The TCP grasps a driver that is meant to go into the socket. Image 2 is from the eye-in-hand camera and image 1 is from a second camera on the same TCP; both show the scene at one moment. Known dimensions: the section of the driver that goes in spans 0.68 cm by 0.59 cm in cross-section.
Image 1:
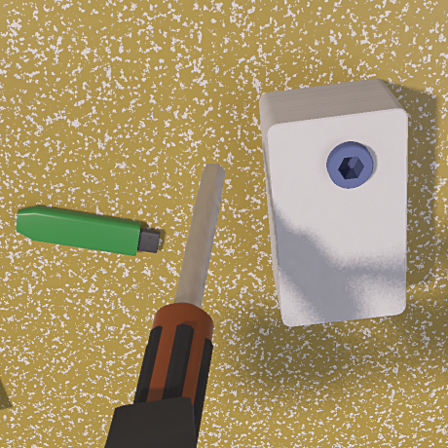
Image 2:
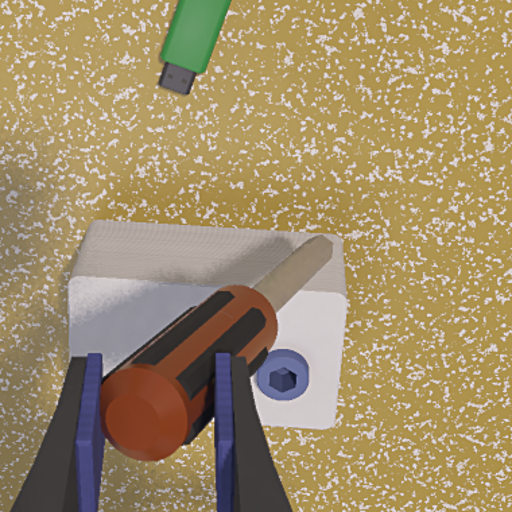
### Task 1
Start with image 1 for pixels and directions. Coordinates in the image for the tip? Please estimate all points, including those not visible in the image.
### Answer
(214, 171)

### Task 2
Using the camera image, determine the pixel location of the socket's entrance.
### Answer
(351, 167)

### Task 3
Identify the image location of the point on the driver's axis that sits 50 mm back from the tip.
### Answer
(188, 299)

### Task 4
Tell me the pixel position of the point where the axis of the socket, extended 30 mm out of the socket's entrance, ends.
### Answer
(370, 209)

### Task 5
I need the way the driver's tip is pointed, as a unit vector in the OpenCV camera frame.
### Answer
[0.15, -0.77, 0.63]

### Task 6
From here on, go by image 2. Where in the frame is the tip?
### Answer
(320, 247)

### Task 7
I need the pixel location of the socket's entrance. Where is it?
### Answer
(282, 380)

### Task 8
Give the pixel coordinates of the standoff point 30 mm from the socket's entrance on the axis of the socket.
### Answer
(281, 453)

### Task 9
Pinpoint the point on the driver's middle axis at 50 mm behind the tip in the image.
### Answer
(253, 310)

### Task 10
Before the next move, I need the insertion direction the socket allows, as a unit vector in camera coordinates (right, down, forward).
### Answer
[0.08, -0.46, 0.89]

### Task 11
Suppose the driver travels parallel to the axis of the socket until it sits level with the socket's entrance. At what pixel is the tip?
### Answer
(320, 238)

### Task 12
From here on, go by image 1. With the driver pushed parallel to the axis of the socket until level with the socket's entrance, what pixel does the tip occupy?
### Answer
(213, 165)

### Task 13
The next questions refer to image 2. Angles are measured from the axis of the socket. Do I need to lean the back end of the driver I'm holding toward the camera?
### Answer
No.

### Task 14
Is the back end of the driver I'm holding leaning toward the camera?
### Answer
Yes.

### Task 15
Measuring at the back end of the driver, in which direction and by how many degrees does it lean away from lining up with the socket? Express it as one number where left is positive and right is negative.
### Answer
+15.7°

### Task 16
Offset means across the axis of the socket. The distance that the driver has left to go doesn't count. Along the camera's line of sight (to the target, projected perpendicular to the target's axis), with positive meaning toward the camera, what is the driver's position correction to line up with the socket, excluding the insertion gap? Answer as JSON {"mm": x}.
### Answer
{"mm": -39}

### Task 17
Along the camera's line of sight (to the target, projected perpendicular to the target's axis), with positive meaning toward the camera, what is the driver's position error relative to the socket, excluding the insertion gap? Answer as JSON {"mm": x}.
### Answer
{"mm": 39}

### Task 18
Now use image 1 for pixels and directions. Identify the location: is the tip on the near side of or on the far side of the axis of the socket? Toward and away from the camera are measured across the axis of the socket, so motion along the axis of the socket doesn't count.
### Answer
Near side

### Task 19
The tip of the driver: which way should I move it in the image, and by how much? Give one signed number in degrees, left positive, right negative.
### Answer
13.9°

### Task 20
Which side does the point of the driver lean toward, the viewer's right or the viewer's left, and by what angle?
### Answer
The viewer's right, 13.9°
